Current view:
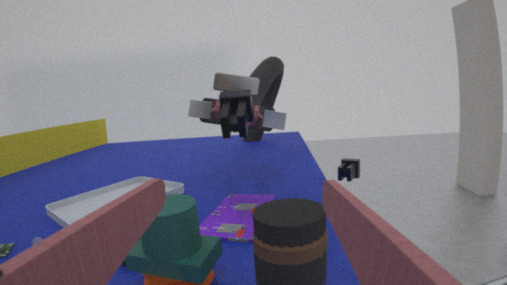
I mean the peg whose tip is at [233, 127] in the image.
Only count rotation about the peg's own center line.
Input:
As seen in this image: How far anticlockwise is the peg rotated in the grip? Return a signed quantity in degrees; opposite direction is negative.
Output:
+14
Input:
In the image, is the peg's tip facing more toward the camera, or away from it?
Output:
toward
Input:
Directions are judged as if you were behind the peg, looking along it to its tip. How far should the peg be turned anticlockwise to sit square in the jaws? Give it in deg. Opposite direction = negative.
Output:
+14
